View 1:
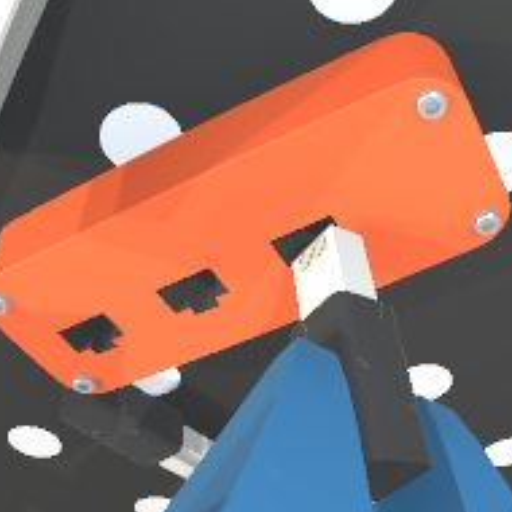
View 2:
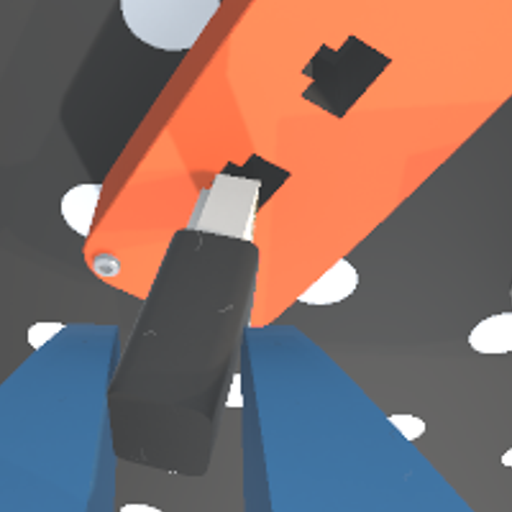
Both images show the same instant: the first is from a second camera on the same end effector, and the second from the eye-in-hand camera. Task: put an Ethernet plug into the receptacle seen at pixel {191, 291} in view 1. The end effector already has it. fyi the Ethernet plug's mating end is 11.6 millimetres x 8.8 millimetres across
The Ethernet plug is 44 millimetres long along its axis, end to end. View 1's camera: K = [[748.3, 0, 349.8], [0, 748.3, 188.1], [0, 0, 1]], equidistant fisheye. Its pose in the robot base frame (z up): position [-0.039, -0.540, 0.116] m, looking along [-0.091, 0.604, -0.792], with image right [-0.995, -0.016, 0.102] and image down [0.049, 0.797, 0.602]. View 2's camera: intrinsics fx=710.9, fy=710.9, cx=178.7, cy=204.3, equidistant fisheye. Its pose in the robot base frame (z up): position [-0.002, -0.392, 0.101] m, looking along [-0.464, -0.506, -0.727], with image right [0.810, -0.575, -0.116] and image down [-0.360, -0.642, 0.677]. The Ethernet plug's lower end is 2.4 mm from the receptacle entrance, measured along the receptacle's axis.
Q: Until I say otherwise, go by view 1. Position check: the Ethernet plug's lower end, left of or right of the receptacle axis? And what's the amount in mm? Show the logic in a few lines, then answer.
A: Tip at (326, 249), receptacle at (191, 291)
Gap along the axis ≈ 2.4 mm
Pushed straight in, it lands at (325, 240)
Its miss has a component of 134.3 px right
Scale that way ≈ 5.53 px/mm
Offset = 134.3 / 5.53 = 24.3 mm
Answer: Right, 24.3 mm
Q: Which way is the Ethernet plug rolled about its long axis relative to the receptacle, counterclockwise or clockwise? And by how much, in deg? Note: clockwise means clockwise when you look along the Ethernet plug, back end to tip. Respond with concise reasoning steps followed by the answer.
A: Across its tip, its midline runs from (305, 241) to (346, 256)
Matched to the receptacle, that would run from (315, 235) to (336, 262)
So it's rolled about 28° counterclockwise
Answer: Counterclockwise, 28°
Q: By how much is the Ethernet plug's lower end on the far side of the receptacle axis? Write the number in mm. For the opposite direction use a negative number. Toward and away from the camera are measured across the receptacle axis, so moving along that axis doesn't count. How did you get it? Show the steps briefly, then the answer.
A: View 1: tip at (326, 249), receptacle at (191, 291)
View 2: tip at (236, 206), receptacle at (345, 78)
Let g be the gap along the axis, d the offset away from view 1's camera, and s the offset to the right in view 1
s ≈ 24.3 mm
In view 1 it looks -9.1 mm out along the axis: 0.71 g + 0.7 d - 0.09 s = -9.1
In view 2 it looks 17.5 mm out along the axis: 0.54 g - 0.8 d + 0.26 s = 17.5
Solving: g = 2.4 mm, d = -12.3 mm
Answer: -12.3
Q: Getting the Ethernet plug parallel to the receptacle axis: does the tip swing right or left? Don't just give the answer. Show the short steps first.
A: Tip at (326, 249)
30 mm back along its center line: (357, 400)
If it were straight, that would be at (342, 385)
The difference has a component of 17.0 px right
At about 6.73 px/mm, that's 17.0 / 6.73 = 2.5 mm
Its back end leans asin(2.5 / 30) = 5° that way, so its tip points left
Answer: Right
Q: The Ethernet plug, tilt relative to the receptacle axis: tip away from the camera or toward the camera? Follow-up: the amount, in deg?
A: Toward, 8°
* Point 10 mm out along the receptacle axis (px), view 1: (189, 331)
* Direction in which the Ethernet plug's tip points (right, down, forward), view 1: [-0.17, -0.71, 0.68]
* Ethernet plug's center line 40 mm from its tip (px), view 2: (166, 412)
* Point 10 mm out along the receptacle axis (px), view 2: (351, 120)
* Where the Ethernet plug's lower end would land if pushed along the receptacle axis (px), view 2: (237, 195)
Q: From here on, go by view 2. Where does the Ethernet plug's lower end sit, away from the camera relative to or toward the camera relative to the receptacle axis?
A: Away
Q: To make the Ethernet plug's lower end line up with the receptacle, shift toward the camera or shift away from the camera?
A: Toward
